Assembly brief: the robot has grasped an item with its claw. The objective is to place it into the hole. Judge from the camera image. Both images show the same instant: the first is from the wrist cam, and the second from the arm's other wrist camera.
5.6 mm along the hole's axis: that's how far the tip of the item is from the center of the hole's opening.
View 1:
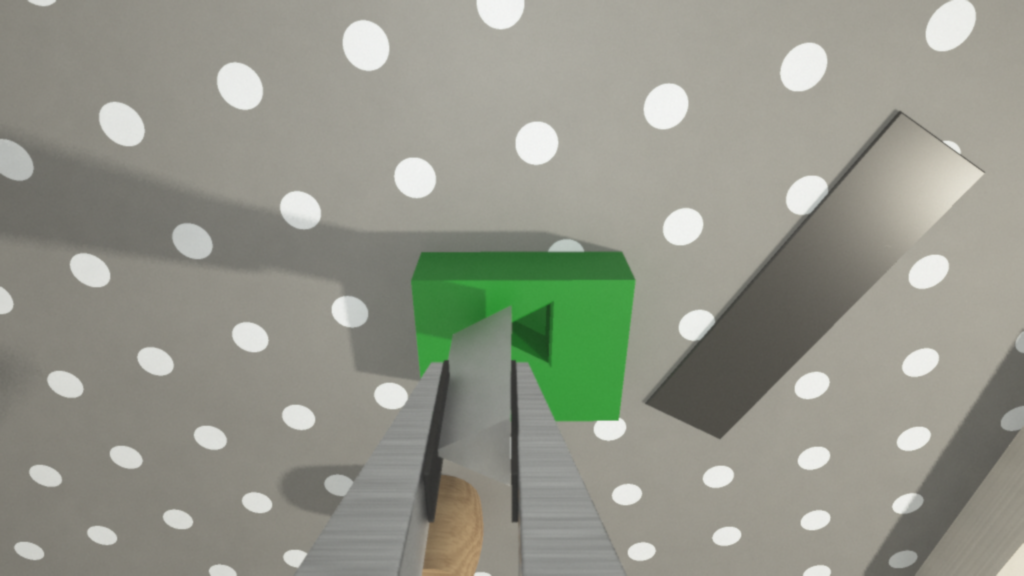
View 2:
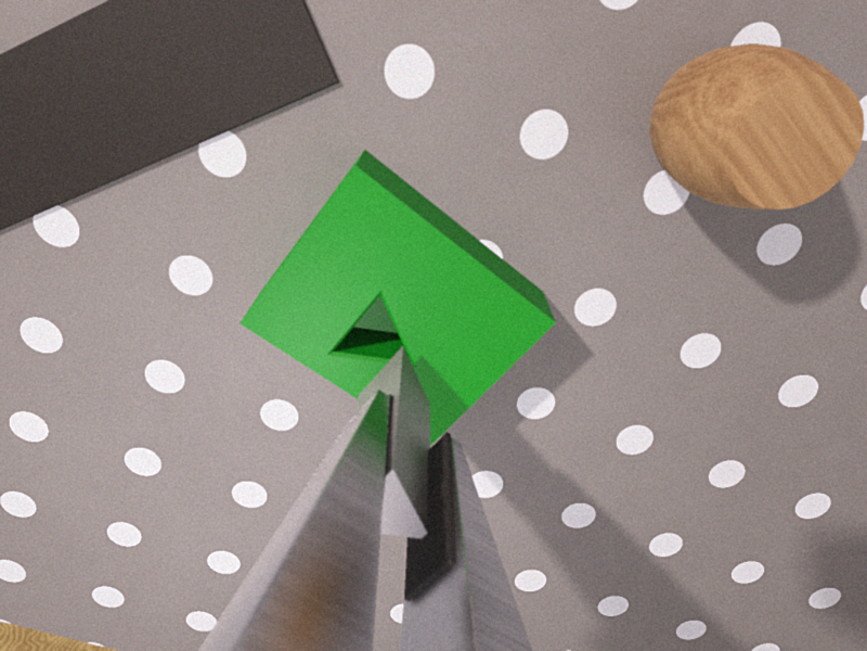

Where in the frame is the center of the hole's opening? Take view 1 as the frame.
[529, 335]

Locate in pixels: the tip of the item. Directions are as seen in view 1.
[491, 334]

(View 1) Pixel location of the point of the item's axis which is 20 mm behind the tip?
[488, 377]

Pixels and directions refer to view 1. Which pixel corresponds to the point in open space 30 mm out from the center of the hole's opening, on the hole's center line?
[533, 402]

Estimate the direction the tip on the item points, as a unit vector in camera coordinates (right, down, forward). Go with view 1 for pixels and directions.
[0.01, -0.46, 0.89]

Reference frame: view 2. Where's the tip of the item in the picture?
[397, 382]

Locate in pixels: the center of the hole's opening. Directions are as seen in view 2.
[374, 338]

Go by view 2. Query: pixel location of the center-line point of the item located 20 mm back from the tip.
[393, 430]

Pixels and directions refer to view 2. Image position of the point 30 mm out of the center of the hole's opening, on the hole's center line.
[362, 405]

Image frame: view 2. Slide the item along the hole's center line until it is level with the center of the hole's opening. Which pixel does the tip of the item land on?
[398, 371]

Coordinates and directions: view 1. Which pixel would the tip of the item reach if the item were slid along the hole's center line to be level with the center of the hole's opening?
[492, 324]

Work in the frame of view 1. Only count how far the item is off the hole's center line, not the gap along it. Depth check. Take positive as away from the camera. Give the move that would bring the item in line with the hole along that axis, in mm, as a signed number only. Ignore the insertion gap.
+4.0

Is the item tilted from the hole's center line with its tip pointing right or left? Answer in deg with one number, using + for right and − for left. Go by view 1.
1

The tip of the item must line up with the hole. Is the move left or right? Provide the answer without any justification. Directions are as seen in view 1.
right

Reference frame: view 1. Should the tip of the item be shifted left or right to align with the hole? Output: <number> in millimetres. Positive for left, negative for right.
-10.9

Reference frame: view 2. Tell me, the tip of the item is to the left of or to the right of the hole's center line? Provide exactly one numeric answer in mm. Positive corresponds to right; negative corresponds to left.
7.5
